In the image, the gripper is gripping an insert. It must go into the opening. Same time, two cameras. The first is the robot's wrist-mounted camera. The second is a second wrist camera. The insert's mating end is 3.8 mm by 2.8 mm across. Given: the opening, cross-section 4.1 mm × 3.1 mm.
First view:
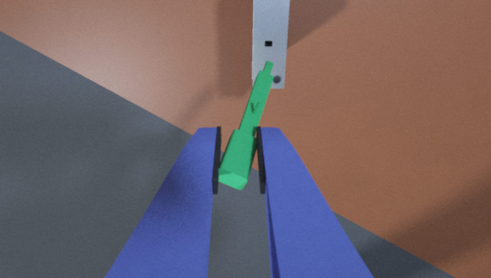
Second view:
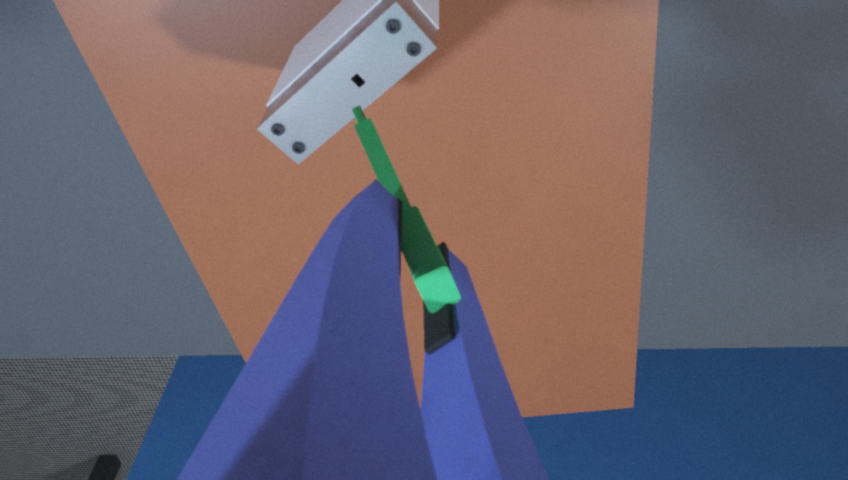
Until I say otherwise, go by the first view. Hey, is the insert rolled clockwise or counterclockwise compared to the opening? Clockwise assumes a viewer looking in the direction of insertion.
Clockwise
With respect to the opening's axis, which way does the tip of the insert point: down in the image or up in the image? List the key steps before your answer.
Tip at (269, 63)
50 mm back along its center line: (248, 127)
If it were straight, that would be at (273, 103)
The difference has a component of 27.1 px down in the image
At about 2.42 px/mm, that's 27.1 / 2.42 = 11.2 mm
Its tail end leans asin(11.2 / 50) = 13° that way, so its tip points up in the image
Answer: Up
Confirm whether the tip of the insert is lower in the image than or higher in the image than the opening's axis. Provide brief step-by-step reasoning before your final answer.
Tip at (269, 63), opening at (268, 43)
Gap along the axis ≈ 26.2 mm
Pushed straight in, it lands at (267, 50)
Its miss has a component of 6.4 px down in the image
Scale that way ≈ 1.82 px/mm
Offset = 6.4 / 1.82 = 3.5 mm
Answer: Lower
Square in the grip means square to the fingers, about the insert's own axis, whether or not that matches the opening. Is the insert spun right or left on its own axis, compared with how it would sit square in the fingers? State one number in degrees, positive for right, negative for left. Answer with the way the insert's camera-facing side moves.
21
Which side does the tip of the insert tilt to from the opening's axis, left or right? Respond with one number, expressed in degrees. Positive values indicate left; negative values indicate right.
-11
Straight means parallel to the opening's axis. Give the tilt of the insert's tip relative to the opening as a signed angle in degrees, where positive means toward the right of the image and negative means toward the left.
+11°
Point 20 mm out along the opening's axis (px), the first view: (269, 53)
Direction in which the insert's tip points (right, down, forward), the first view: [0.21, -0.65, 0.73]
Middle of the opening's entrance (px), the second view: (358, 80)
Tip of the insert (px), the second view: (358, 112)
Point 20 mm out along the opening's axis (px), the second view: (351, 109)
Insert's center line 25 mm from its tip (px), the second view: (377, 155)
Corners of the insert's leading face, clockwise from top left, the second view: (351, 108), (359, 104), (364, 115), (356, 119)
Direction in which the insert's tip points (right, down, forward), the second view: [-0.28, -0.59, 0.76]
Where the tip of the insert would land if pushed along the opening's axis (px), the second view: (366, 74)
